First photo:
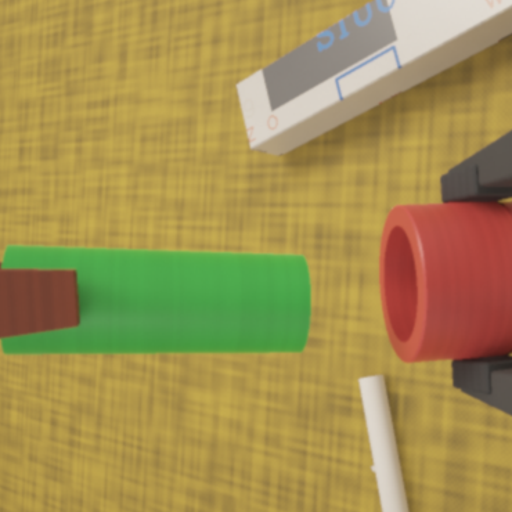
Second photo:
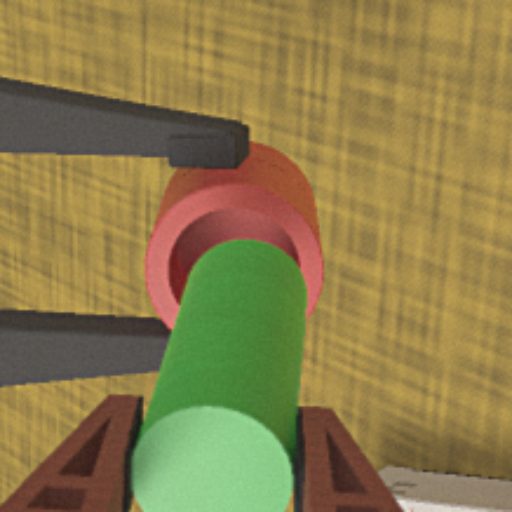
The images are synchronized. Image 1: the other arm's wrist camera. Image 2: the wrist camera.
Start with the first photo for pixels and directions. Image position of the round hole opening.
(399, 284)

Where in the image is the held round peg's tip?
(300, 303)

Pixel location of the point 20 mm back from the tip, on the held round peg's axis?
(208, 302)

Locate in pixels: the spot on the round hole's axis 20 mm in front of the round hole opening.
(311, 289)

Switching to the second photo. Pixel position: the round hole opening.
(234, 271)

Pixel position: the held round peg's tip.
(246, 295)

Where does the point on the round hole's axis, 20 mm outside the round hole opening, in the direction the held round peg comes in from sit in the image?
(231, 307)

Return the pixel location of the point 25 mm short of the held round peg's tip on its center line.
(234, 360)

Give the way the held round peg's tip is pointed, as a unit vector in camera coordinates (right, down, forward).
[0.09, -0.34, 0.94]

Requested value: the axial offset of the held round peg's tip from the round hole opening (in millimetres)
22.3

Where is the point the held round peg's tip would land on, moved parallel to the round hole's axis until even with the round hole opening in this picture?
(248, 256)

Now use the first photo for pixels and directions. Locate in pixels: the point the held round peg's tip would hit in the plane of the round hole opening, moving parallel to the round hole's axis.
(396, 297)

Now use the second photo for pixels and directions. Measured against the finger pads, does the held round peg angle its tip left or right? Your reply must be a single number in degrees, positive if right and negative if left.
3.4

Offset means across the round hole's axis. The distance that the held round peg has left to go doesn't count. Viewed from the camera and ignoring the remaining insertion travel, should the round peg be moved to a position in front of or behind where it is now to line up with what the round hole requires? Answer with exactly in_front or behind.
behind

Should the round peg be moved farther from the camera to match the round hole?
Yes

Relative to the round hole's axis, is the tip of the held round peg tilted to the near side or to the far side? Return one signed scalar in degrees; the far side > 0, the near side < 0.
-4.7

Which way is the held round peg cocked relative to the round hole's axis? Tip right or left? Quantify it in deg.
3.4° right

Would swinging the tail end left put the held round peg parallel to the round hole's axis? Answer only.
No
